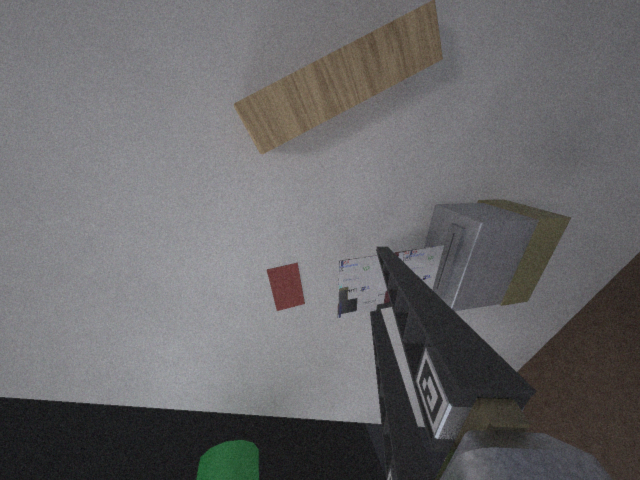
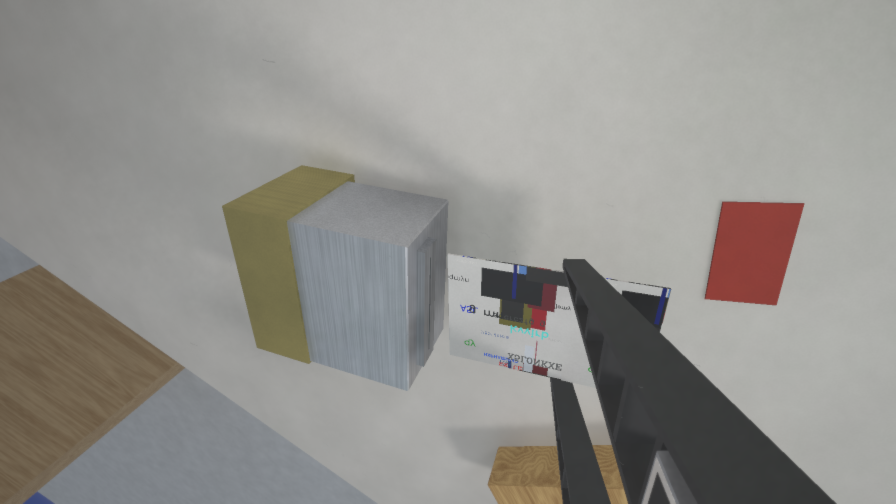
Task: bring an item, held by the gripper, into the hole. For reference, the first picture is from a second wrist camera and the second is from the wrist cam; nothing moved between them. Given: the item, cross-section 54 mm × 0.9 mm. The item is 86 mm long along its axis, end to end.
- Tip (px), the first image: (436, 273)
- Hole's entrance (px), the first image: (445, 262)
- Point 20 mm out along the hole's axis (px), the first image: (425, 264)
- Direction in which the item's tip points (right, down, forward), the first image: [0.97, -0.12, 0.22]
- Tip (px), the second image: (448, 307)
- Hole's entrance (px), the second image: (429, 306)
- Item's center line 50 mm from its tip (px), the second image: (562, 329)
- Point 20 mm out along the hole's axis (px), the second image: (470, 316)
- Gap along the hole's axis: 11.2 mm
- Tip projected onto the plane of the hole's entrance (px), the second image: (425, 301)
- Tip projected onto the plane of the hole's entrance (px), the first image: (447, 272)

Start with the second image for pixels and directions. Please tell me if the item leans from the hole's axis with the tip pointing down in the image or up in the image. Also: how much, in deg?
Down, 2.9 degrees

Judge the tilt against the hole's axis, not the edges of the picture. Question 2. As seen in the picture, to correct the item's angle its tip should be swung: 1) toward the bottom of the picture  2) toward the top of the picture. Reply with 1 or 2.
2

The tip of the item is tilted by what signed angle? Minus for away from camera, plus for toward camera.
-2.7°

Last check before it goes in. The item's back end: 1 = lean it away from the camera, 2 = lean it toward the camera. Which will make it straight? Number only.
1

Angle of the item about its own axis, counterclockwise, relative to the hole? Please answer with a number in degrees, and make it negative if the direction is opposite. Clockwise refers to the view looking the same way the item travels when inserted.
-2.1

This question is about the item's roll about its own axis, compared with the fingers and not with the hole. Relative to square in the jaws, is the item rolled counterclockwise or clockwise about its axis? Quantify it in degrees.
0.0 degrees

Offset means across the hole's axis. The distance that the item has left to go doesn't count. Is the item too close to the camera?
Yes.

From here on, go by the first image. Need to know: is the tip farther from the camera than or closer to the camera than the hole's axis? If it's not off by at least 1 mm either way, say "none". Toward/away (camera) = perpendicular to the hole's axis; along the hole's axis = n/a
none

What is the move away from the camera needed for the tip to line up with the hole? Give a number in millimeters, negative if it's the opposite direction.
0.4
